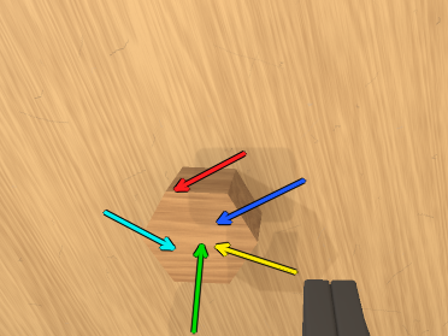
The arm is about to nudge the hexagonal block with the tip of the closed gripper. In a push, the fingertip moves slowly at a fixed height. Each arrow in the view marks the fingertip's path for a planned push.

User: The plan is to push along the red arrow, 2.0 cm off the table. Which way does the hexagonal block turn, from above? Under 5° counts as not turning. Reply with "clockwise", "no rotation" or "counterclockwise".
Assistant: counterclockwise
